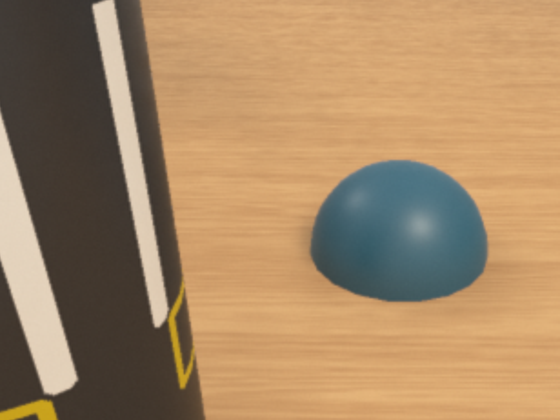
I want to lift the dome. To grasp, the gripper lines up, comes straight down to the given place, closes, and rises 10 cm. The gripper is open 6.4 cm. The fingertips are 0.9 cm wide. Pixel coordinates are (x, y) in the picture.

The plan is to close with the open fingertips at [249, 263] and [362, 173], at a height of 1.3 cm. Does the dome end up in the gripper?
No.
